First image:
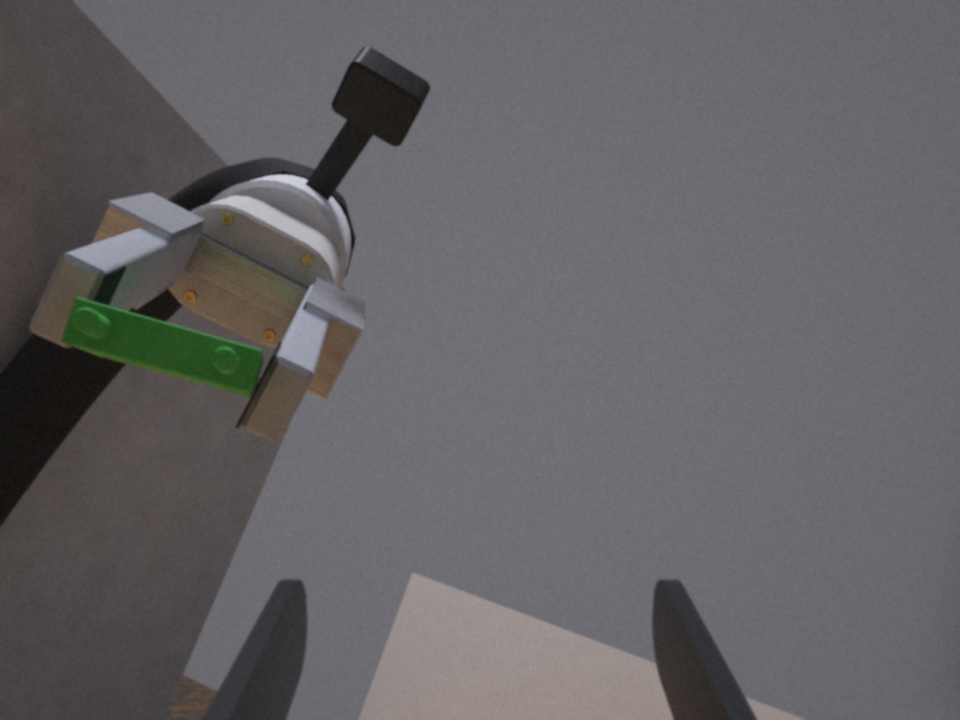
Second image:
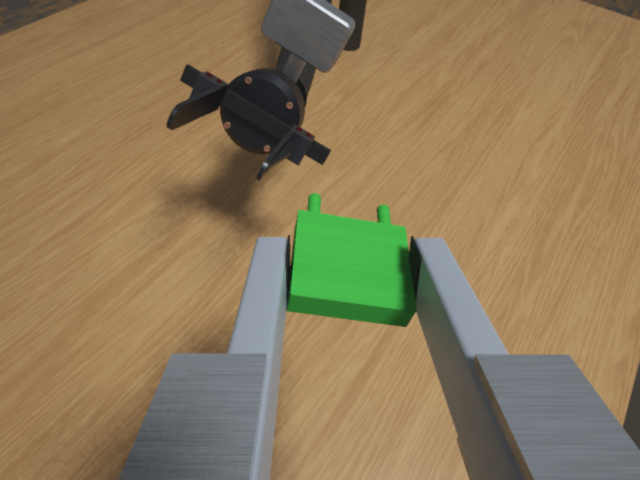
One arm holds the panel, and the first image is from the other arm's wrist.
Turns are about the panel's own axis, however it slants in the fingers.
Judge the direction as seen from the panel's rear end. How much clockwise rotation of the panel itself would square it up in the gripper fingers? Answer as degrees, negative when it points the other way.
-10

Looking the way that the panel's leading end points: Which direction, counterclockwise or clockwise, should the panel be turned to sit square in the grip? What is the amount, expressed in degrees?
Counterclockwise, 10°

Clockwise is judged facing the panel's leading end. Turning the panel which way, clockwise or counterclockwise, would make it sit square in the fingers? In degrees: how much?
Clockwise, 10°
